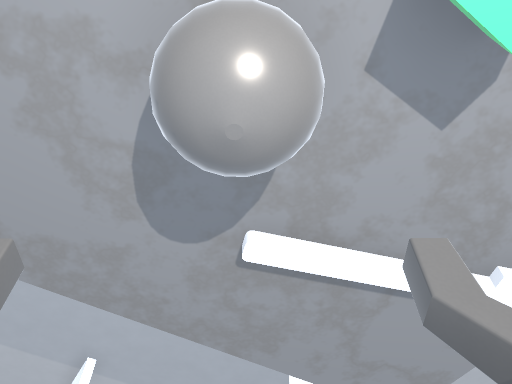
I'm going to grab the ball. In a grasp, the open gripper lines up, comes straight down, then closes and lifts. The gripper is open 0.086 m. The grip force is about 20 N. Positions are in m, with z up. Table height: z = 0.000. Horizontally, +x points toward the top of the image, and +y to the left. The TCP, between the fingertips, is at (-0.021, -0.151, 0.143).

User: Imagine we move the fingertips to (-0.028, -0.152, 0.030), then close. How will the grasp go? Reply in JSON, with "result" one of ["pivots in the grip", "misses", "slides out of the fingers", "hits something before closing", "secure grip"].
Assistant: {"result": "secure grip"}

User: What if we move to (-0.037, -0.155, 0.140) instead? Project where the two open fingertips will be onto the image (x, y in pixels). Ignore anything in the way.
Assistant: (60, 291) and (408, 291)
